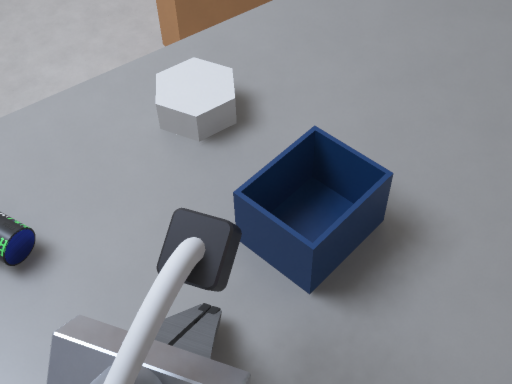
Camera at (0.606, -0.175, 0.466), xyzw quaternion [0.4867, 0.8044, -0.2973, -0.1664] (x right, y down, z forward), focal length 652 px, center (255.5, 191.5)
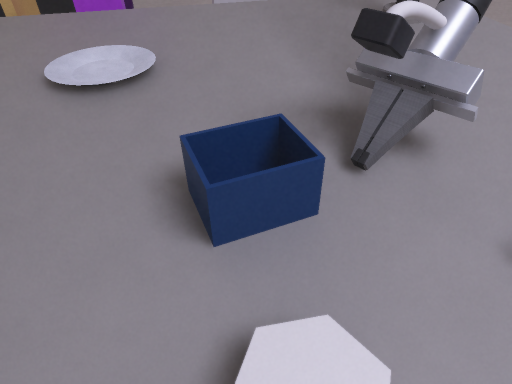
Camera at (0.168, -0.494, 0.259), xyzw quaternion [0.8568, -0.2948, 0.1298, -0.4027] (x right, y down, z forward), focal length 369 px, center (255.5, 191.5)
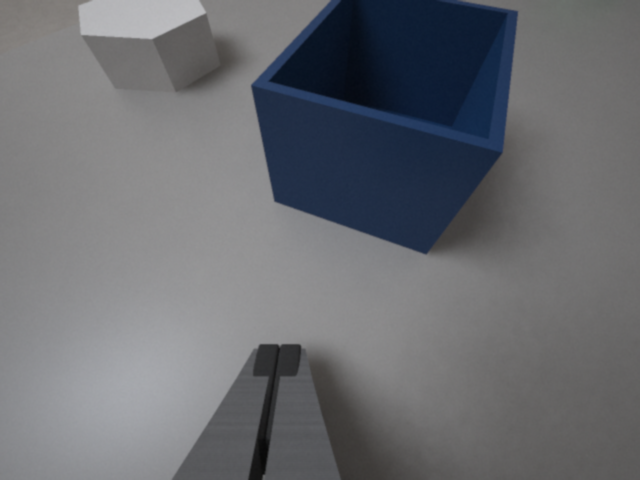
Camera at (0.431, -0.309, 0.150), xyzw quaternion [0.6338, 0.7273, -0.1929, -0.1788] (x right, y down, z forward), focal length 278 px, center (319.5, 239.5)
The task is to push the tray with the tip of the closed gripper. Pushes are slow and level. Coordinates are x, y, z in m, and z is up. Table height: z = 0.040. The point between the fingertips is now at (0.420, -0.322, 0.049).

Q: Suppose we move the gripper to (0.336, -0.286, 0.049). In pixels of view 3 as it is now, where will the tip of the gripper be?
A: (389, 184)

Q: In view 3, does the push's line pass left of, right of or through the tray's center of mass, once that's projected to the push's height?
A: Right of it

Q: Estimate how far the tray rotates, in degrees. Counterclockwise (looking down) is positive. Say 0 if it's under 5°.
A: 14
